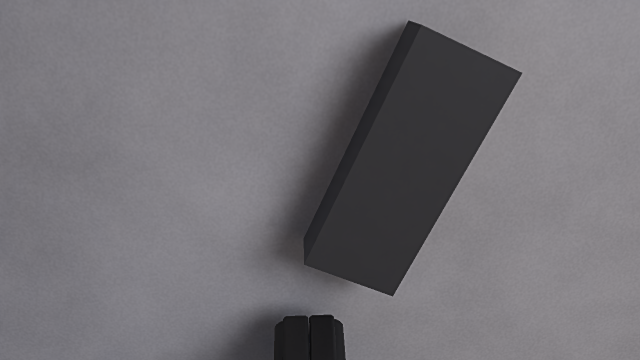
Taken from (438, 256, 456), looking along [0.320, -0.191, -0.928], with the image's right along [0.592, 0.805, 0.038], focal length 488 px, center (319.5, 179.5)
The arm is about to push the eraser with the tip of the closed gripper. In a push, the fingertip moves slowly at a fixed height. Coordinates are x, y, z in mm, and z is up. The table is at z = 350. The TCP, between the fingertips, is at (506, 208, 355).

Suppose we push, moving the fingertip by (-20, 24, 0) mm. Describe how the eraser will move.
It slides, and turns clockwise by about 10° (seen from above).

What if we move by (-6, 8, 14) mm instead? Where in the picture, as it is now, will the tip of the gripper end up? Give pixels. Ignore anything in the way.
(323, 336)
